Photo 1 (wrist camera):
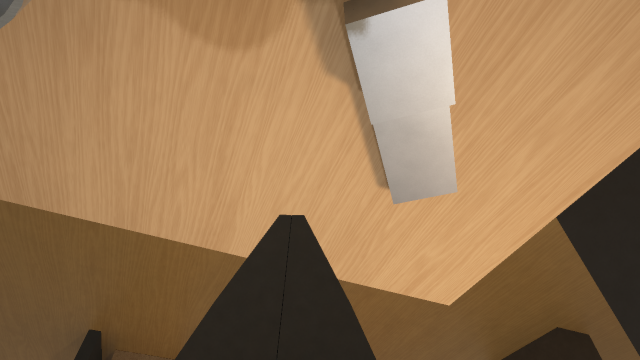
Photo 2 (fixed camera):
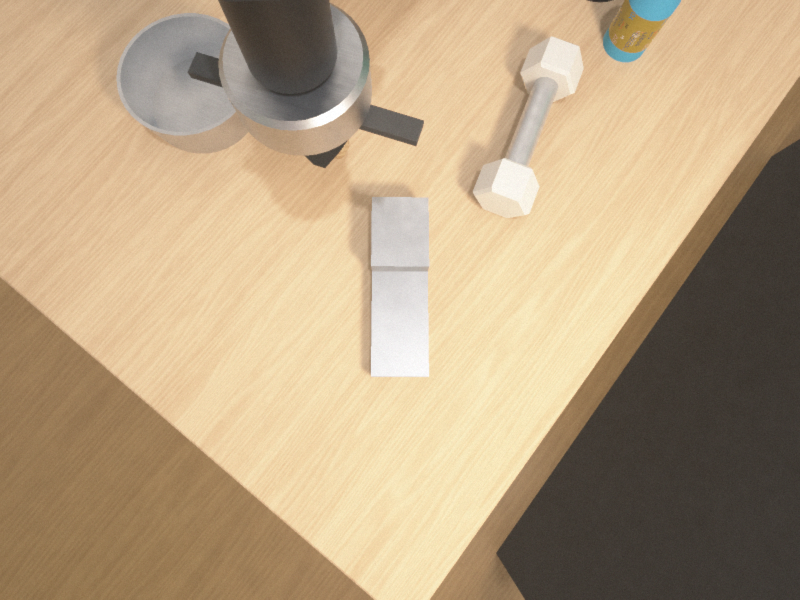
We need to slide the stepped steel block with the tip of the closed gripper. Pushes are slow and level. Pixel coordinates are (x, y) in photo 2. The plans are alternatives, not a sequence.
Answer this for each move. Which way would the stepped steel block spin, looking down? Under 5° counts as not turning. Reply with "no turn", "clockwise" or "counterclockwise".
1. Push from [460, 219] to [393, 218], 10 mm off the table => counterclockwise
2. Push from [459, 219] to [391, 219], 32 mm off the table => counterclockwise
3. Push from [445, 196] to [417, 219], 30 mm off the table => counterclockwise
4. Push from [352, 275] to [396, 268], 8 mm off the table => clockwise
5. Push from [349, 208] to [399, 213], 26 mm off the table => clockwise
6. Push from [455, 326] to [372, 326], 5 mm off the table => clockwise
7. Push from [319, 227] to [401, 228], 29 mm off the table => clockwise
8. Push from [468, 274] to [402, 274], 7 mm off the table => no turn
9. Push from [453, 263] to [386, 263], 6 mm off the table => counterclockwise
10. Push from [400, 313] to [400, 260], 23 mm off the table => no turn
